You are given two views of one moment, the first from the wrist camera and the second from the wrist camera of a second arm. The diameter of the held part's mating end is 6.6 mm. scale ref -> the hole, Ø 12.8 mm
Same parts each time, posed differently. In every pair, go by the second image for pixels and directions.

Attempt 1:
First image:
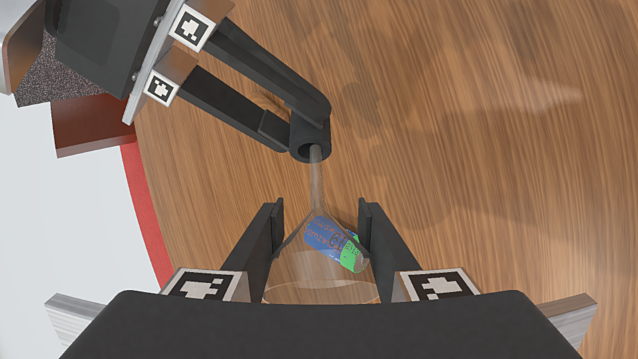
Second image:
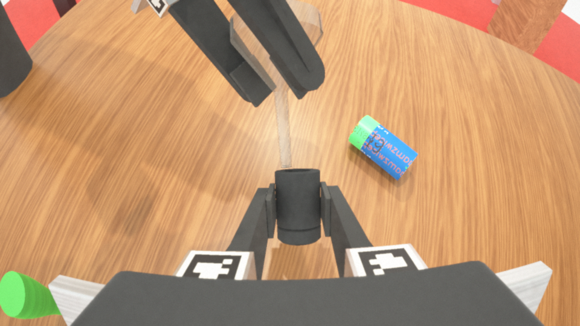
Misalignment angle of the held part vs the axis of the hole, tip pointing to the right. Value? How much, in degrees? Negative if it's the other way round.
2

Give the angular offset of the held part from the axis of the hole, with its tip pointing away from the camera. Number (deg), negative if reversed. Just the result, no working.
0

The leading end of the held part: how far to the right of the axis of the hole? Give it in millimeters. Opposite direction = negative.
-5

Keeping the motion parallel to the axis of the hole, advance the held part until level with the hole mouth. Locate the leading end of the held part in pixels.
(286, 171)

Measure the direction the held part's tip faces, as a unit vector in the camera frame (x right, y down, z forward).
[0.07, 0.99, 0.08]

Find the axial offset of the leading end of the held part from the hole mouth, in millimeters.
2 mm

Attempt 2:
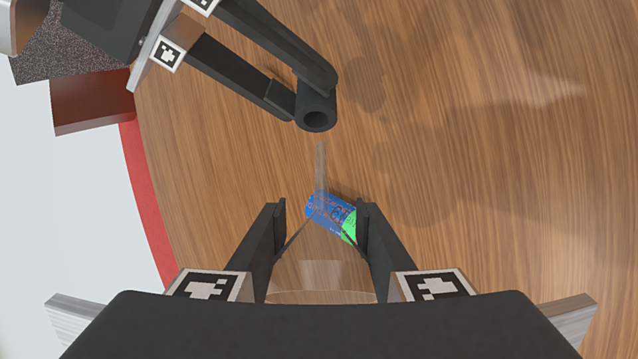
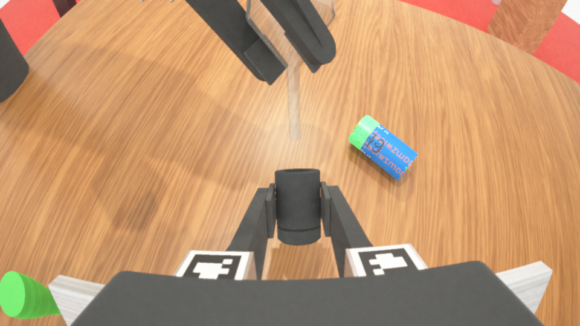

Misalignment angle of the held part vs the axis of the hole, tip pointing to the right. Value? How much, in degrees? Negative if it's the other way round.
0

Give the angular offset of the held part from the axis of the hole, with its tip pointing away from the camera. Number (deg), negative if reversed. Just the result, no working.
0

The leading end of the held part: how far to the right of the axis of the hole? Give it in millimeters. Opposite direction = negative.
-1

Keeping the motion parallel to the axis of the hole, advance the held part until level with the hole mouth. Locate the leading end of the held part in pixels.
(296, 169)

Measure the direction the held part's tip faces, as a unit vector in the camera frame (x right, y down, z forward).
[0.03, 1.00, 0.08]

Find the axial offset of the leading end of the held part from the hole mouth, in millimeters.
14 mm

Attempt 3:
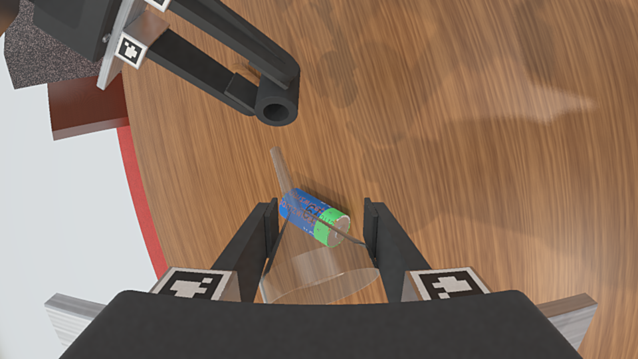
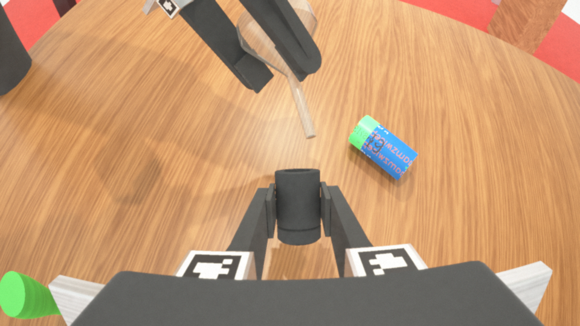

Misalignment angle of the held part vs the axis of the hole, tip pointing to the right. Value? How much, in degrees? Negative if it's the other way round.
14

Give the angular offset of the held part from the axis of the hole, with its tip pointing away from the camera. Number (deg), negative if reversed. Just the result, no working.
-12

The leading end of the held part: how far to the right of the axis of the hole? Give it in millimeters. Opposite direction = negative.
7

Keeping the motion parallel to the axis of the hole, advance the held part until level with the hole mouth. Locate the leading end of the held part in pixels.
(312, 168)

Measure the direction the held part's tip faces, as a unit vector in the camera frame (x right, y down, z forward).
[0.26, 0.95, -0.15]

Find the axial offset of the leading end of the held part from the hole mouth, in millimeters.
16 mm
